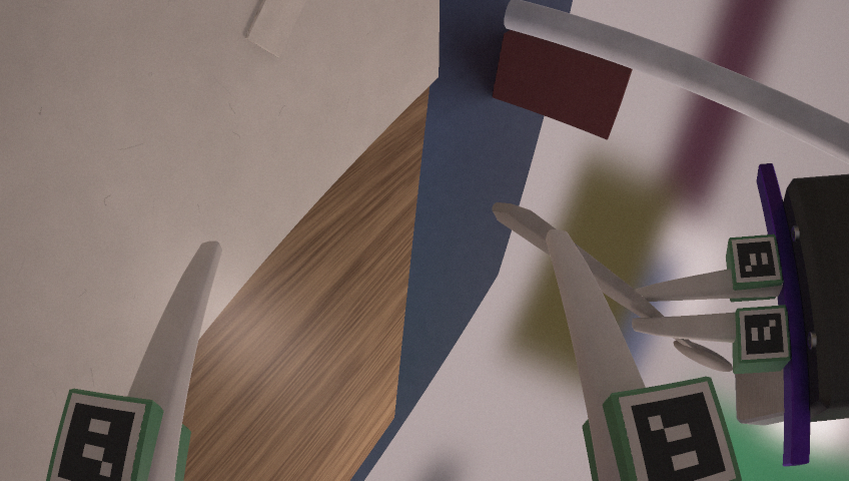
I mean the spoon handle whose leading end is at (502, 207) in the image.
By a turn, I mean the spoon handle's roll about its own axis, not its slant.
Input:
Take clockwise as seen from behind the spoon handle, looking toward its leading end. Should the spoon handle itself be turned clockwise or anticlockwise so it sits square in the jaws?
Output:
clockwise
